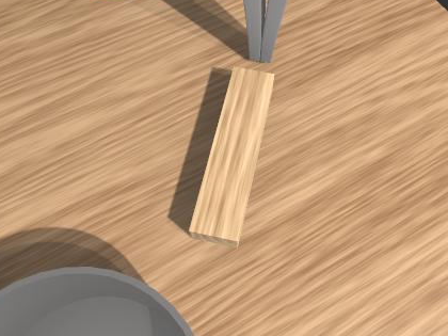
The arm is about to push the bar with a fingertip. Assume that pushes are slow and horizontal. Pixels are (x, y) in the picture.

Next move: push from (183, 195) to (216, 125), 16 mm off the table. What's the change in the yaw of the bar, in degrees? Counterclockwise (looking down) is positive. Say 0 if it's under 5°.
0
